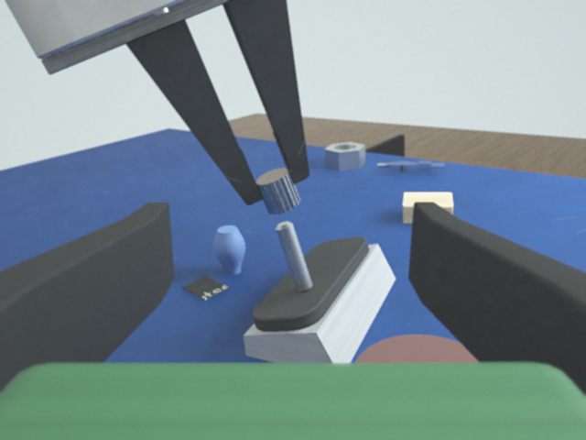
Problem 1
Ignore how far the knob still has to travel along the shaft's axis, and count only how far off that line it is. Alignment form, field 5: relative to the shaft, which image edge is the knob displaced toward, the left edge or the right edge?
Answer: Right edge
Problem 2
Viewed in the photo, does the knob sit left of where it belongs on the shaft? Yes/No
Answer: No
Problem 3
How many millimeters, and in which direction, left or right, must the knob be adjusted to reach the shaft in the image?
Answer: 3 mm, left
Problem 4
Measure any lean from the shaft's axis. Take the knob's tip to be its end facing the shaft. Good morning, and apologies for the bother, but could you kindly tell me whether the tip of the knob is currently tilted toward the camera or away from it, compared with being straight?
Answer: Away
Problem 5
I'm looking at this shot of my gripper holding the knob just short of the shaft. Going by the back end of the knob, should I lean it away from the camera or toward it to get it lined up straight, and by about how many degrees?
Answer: Away from the camera, 10°
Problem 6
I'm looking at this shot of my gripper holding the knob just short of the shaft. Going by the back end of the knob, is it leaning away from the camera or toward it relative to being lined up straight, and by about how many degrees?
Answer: Toward the camera, 10°
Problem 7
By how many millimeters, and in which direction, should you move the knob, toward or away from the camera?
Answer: 4 mm away from the camera
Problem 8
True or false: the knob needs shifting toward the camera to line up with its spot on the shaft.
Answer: False
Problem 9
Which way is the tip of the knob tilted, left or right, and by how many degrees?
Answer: Right, 4 degrees
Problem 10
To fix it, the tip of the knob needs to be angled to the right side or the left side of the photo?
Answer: It needs to be angled to the left side.
